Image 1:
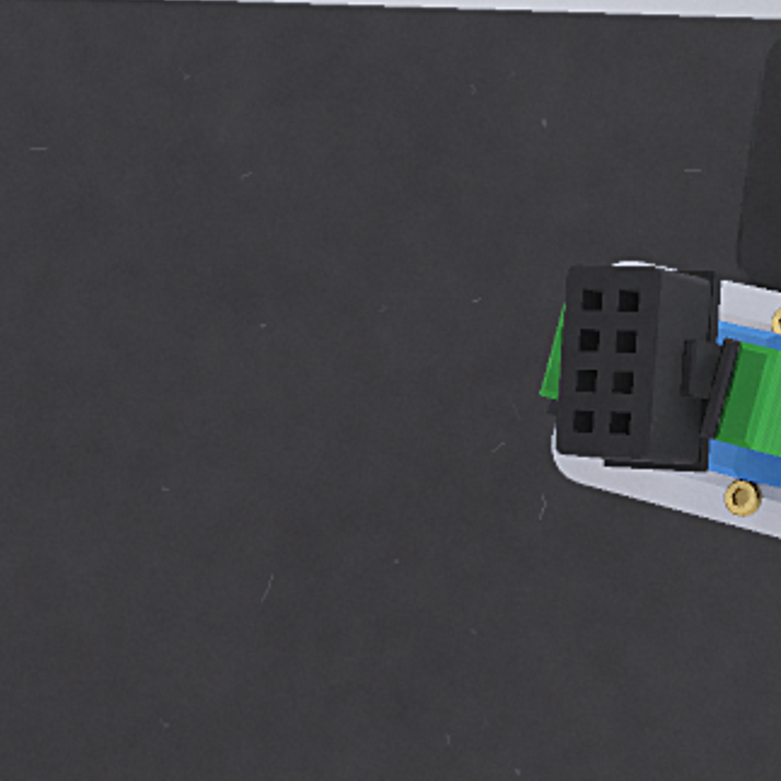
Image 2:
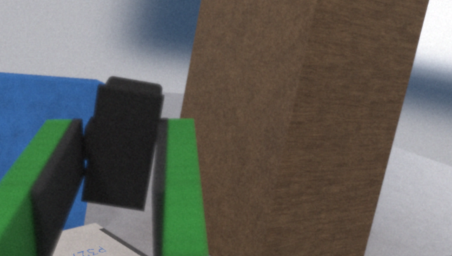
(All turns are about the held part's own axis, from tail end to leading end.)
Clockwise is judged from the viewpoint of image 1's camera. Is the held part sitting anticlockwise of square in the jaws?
yes
